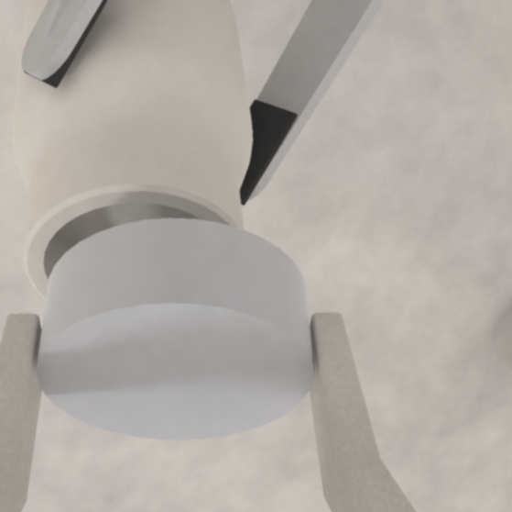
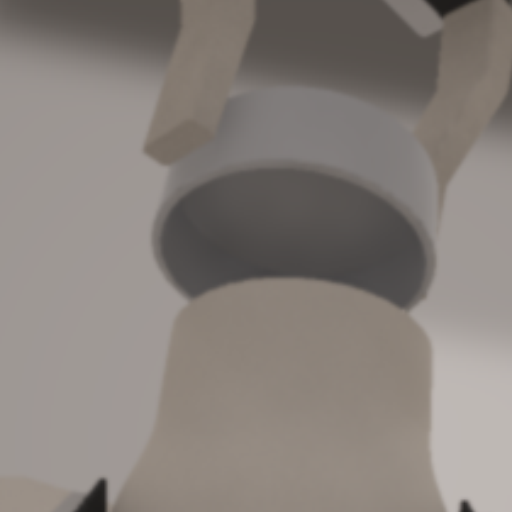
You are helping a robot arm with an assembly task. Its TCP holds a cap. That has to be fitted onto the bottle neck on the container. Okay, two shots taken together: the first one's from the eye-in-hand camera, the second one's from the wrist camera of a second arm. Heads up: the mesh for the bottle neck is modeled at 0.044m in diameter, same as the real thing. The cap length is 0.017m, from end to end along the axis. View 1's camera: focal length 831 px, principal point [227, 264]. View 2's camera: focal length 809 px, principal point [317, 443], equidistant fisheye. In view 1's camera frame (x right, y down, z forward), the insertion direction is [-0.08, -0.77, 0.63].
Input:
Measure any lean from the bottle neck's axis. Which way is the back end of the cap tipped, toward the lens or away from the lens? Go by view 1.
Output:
Away from the lens

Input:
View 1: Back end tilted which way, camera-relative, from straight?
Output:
Away from the camera.

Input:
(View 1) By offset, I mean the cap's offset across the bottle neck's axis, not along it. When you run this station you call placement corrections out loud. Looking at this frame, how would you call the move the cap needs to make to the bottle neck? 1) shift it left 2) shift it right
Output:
1

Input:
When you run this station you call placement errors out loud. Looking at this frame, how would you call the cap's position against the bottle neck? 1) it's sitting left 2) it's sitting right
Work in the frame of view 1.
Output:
2

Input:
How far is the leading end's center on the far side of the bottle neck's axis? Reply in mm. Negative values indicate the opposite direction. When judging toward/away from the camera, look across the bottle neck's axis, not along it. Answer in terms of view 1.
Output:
-3.6

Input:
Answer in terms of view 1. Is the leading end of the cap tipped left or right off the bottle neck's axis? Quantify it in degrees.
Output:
4° right

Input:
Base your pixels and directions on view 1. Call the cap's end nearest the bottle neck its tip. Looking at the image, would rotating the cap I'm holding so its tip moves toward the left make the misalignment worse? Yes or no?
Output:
No
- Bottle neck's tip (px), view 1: [136, 265]
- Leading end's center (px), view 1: [177, 299]
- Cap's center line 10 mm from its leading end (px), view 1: [176, 346]
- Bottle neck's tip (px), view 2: [301, 346]
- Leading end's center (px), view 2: [291, 262]
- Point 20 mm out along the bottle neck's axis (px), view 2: [311, 249]
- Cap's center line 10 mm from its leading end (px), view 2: [298, 218]
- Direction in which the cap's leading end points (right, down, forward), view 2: [-0.10, 0.90, -0.43]
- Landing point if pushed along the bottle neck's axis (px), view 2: [284, 321]
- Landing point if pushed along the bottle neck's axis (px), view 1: [175, 252]
